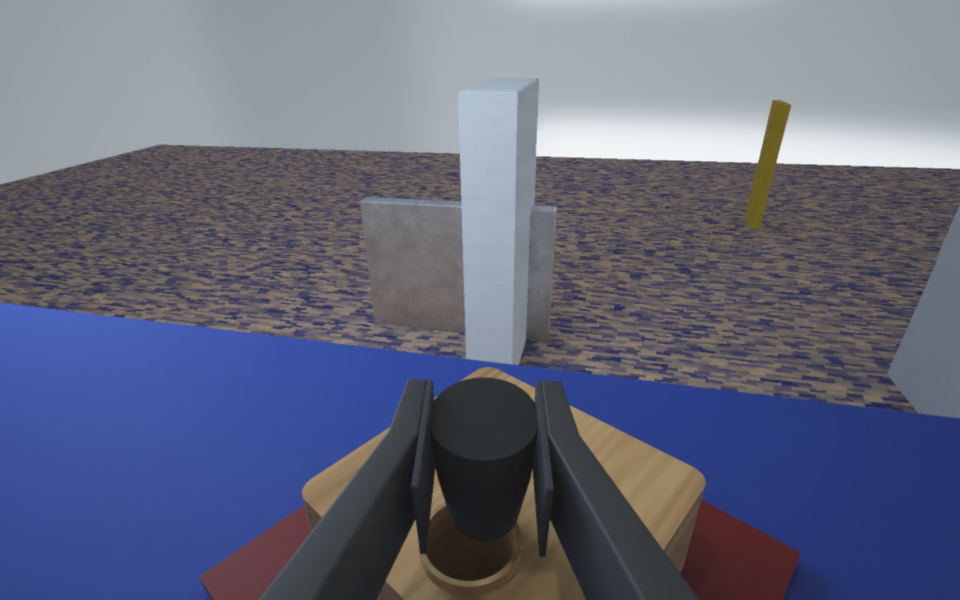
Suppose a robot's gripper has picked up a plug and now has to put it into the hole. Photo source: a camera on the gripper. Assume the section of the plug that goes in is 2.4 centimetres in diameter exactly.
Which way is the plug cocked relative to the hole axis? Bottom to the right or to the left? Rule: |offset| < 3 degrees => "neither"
neither
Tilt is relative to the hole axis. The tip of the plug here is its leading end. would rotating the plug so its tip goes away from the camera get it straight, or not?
no
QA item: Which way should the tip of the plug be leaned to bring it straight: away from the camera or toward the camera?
The tip should be leaned 7° toward the camera.
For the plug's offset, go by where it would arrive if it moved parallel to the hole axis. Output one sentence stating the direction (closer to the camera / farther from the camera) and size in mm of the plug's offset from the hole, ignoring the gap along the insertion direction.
The plug is 6.1 mm farther from the camera.
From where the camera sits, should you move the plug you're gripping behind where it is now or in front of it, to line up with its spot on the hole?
In front
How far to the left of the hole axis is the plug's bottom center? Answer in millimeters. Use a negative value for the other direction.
-4.0
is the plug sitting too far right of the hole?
yes
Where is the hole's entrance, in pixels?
(469, 537)
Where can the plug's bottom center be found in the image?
(484, 508)
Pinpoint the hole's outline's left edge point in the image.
(423, 538)
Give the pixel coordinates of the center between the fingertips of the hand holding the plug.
(484, 414)
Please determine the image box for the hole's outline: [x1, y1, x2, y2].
[423, 499, 516, 580]
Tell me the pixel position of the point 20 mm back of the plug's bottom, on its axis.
(483, 460)
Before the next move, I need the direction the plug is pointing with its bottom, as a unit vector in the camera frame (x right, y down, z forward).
[0.01, 0.82, 0.57]
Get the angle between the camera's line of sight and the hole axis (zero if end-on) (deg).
37 degrees
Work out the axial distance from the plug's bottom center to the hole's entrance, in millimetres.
3.5 mm
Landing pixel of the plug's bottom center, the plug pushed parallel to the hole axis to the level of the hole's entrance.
(484, 517)
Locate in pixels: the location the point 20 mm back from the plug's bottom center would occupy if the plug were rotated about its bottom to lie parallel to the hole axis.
(483, 453)
